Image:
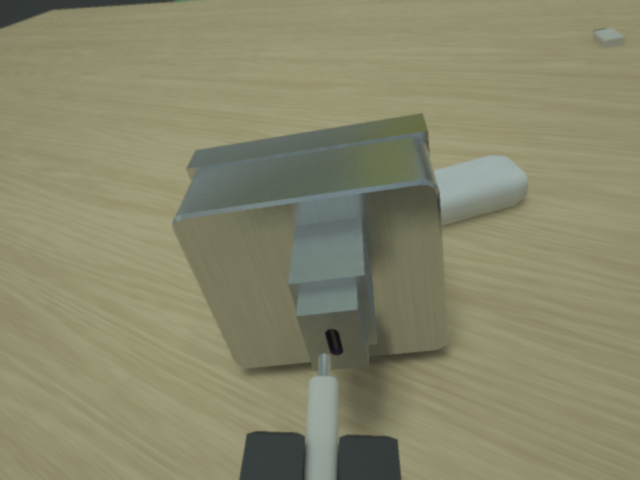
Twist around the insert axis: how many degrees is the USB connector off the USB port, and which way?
12°, clockwise
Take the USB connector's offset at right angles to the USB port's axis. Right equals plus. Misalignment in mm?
-2 mm
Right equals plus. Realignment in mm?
2 mm
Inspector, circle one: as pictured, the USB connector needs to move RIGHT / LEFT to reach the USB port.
Right
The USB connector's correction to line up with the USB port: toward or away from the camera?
Away
